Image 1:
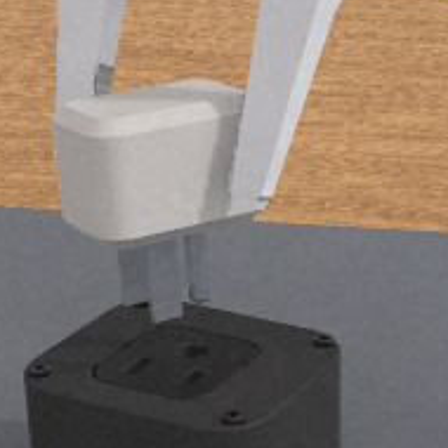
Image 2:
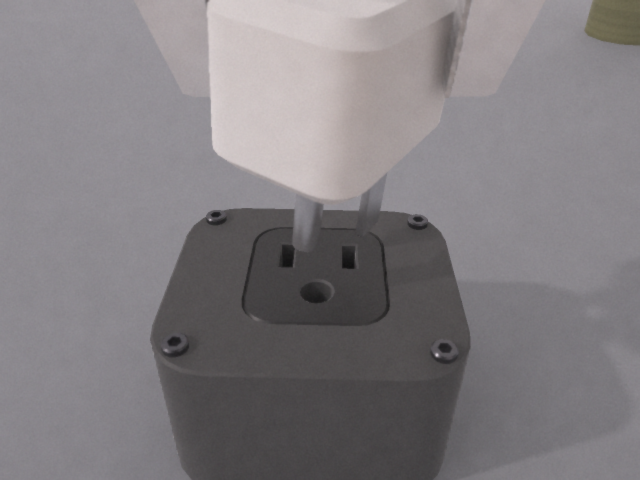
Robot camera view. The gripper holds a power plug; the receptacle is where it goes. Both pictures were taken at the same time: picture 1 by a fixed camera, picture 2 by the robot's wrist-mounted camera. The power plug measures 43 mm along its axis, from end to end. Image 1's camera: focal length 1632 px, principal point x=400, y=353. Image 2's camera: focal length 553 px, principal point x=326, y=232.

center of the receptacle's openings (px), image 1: x=177, y=361
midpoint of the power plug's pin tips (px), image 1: x=175, y=306
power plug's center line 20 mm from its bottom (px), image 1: x=166, y=211
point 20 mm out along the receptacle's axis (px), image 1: x=173, y=271
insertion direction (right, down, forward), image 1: [-0.02, 0.90, 0.44]
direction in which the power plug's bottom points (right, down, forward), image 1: [0.04, 0.93, 0.37]
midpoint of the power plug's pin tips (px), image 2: x=323, y=229
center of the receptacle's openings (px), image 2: x=317, y=270
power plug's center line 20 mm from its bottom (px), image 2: x=334, y=130
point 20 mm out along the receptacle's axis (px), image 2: x=317, y=183
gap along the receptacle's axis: 11.4 mm
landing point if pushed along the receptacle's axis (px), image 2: x=322, y=277
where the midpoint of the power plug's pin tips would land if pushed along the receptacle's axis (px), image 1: x=178, y=356
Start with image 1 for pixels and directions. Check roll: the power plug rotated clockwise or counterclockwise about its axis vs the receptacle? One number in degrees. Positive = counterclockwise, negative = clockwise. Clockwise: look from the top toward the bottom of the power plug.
-30
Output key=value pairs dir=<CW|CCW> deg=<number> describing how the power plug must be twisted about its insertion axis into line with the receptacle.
dir=CCW deg=30
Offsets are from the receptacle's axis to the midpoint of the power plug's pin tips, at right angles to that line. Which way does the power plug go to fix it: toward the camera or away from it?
Toward the camera, 2.1 mm.
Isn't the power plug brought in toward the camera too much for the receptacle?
No
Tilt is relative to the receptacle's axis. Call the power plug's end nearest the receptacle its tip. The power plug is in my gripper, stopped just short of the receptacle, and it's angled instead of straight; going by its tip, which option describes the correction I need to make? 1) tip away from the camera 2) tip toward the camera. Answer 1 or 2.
1
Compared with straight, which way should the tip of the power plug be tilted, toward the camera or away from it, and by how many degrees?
Away from the camera, 4°
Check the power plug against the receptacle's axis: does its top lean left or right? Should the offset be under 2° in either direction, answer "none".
left
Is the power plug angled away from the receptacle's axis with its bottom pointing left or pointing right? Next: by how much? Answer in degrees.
3° right
